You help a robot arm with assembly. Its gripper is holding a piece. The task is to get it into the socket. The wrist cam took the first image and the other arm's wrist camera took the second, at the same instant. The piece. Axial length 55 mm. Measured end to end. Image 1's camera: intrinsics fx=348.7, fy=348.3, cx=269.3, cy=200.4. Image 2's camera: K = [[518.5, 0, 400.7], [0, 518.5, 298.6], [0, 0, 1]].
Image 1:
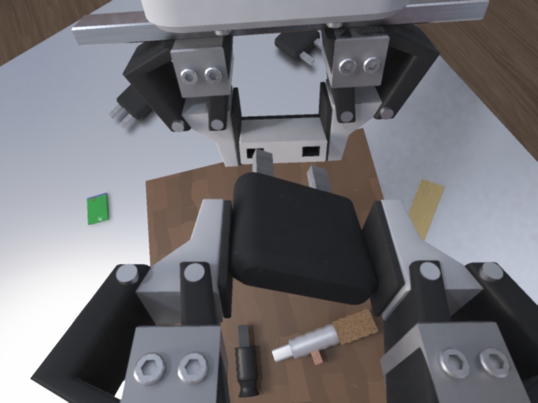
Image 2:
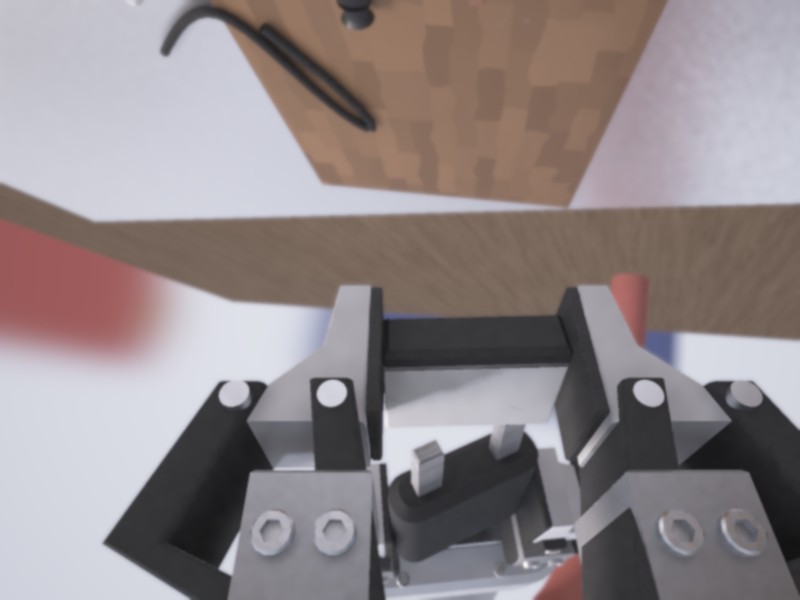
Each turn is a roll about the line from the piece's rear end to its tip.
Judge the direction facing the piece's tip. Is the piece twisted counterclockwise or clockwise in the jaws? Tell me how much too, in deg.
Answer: Counterclockwise, 19°
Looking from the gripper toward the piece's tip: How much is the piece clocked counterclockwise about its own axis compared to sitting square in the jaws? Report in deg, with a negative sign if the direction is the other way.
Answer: -19
